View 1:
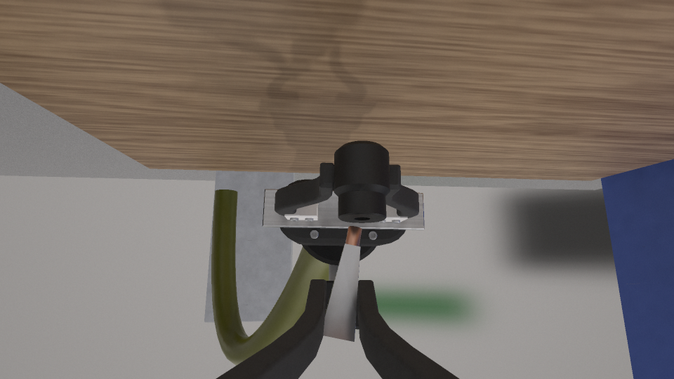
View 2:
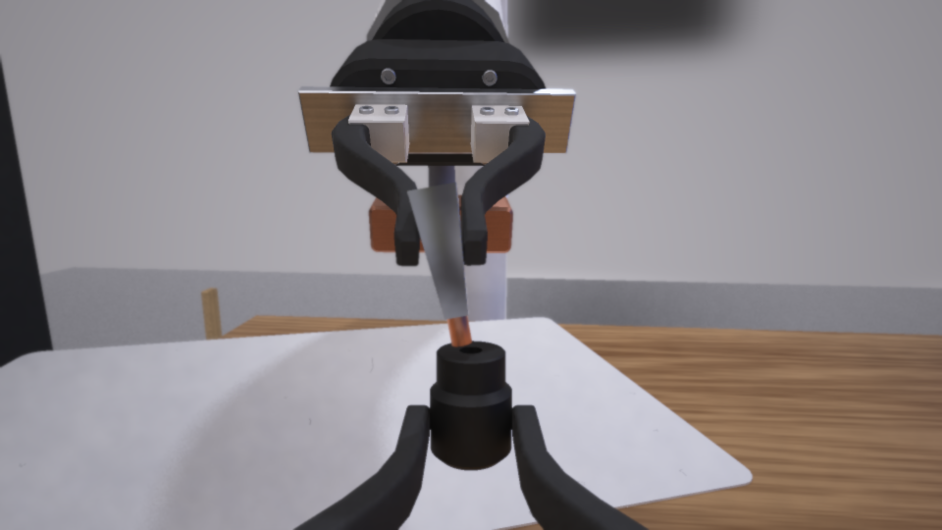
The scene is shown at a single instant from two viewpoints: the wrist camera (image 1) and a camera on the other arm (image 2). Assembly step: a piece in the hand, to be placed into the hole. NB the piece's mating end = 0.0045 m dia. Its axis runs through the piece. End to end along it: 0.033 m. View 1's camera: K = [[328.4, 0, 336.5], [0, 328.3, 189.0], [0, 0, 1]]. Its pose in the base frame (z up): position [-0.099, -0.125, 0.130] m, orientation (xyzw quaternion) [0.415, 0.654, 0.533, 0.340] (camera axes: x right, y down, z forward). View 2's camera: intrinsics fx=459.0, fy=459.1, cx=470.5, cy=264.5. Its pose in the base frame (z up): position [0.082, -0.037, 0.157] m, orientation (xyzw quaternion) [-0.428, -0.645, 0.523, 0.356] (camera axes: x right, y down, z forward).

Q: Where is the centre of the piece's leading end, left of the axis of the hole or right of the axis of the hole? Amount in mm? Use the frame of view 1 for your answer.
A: left, 2 mm
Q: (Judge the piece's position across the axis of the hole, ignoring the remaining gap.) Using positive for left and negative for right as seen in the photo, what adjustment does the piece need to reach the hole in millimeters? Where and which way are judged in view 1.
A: -2 mm
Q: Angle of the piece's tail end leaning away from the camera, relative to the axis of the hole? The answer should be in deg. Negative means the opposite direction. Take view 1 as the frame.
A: -5
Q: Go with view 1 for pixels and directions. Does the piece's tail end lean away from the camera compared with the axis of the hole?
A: no
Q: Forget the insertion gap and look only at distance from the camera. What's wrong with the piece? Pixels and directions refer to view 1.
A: Too far from the camera.
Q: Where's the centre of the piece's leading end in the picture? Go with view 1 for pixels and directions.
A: (355, 227)
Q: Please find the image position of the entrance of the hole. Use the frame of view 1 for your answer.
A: (362, 218)
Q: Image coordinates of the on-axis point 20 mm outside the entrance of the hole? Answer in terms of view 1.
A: (362, 283)
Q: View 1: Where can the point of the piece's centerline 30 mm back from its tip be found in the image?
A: (338, 324)
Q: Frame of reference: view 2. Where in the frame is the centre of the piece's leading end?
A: (462, 343)
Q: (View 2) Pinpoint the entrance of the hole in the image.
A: (471, 350)
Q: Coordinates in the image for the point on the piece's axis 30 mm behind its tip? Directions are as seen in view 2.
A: (436, 204)
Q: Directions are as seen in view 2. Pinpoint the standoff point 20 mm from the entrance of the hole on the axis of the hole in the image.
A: (471, 260)
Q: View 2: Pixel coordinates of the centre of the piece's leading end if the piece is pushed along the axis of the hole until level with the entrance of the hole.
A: (462, 354)
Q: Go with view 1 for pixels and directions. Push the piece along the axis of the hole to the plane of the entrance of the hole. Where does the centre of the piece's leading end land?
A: (355, 220)
